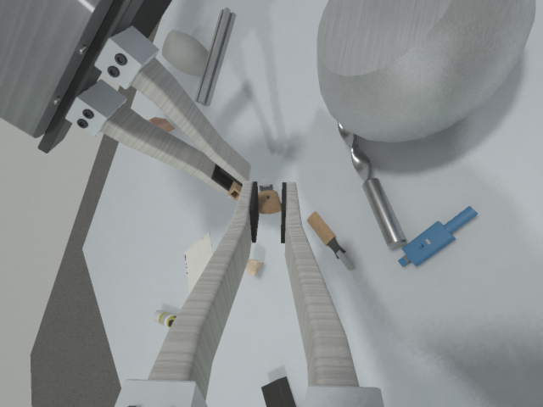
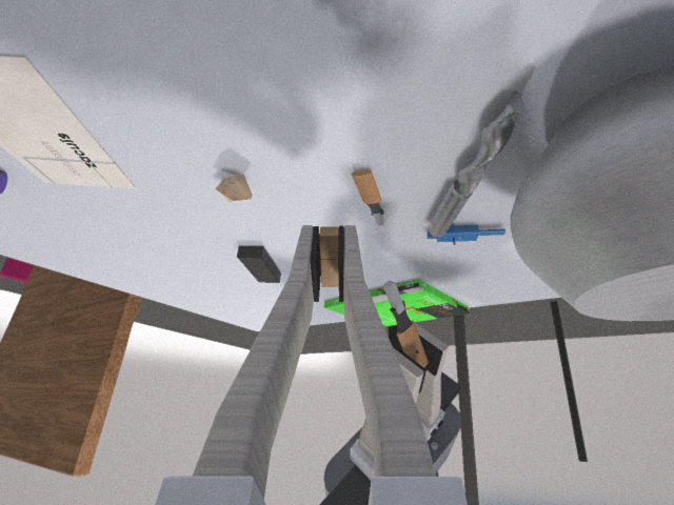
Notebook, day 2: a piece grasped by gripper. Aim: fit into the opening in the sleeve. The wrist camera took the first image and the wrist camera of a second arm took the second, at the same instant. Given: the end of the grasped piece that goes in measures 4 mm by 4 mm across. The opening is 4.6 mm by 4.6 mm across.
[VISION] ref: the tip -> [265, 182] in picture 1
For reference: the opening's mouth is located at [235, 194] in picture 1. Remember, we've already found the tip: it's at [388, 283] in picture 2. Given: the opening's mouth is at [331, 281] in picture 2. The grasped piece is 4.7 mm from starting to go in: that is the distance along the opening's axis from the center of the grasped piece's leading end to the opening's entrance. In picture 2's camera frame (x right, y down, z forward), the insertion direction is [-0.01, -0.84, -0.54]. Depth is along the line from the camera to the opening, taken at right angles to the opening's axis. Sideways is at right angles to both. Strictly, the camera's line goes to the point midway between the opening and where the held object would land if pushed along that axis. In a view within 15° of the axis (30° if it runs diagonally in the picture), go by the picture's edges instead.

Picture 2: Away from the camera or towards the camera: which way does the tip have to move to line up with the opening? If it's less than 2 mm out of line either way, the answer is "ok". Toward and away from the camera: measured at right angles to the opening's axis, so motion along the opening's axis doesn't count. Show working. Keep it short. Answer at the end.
Picture 2: tip at [388, 283], opening at [331, 281]
Picture 1: tip at [265, 182], opening at [235, 194]
Let g be the gap along the axis, d the offset away from picture 2's camera, and s the offset to the right in picture 2
s ≈ 24.6 mm
In picture 2 it looks 1.6 mm out along the axis: 0.81 g - 0.59 d + 0.06 s = 1.6
In picture 1 it looks 13.8 mm across the axis (right is positive): 0.95 d + 0.32 s = 13.8
Solving: g = 4.7 mm, d = 6.2 mm
Answer: Towards
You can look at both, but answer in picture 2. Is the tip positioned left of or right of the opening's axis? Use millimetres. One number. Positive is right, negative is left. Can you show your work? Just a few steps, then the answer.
Tip at [388, 283], opening at [331, 281]
Gap along the axis ≈ 4.7 mm
Pushed straight in, it lands at [389, 274]
Its miss has a component of 58.4 px right
Scale that way ≈ 2.37 px/mm
Offset = 58.4 / 2.37 = 24.6 mm
Answer: 24.6
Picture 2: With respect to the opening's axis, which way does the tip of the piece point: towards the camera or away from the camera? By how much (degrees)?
Away, 3°
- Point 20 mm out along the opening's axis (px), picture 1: [227, 212]
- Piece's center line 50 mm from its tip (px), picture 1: [270, 208]
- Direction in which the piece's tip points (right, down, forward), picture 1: [-0.08, -0.32, 0.94]
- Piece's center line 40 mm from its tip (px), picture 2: [413, 349]
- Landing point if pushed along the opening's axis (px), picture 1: [266, 178]
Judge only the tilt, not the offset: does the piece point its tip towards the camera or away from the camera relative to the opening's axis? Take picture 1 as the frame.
Away
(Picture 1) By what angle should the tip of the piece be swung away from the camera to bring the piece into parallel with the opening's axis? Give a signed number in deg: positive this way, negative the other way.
-20
